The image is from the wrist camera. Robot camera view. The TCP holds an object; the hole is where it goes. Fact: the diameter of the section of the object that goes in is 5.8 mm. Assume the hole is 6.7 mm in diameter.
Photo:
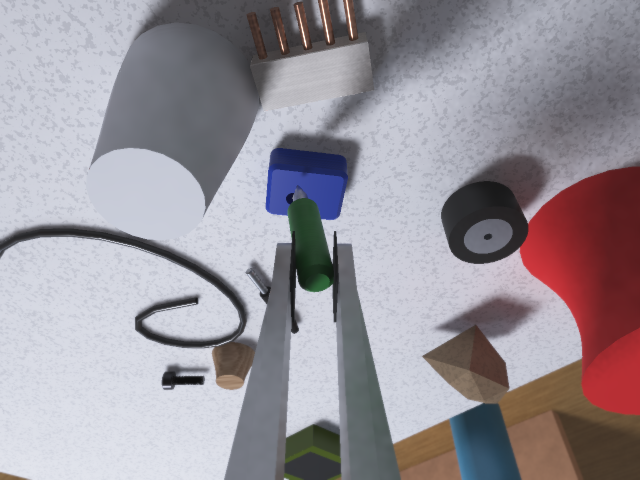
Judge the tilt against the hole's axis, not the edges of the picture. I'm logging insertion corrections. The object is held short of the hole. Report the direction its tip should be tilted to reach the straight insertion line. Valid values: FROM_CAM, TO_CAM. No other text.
TO_CAM
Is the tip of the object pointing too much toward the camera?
No
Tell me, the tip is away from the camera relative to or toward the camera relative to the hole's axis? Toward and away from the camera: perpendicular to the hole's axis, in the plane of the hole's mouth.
Toward
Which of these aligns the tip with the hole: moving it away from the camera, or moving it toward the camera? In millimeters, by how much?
9.7 mm away
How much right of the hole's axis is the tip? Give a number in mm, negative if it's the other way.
1.3
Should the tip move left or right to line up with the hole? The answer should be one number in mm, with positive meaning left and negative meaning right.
1.3
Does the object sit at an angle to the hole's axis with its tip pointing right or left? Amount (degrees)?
7 degrees left
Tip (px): (297, 186)
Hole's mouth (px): (294, 199)
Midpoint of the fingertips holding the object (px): (314, 254)
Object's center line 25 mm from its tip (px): (305, 222)
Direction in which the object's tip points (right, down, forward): [-0.14, -0.60, 0.78]
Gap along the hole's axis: 3.9 mm
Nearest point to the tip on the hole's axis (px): (293, 205)
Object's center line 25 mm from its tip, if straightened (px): (295, 227)
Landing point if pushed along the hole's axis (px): (298, 180)
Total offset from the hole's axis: 9.8 mm
